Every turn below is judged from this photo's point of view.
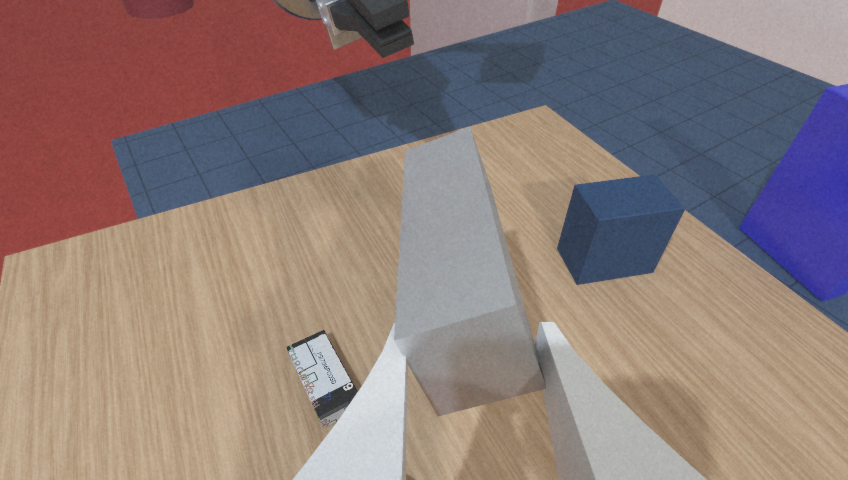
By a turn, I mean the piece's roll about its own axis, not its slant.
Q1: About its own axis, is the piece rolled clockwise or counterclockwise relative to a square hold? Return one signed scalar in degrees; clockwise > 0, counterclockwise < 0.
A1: -21
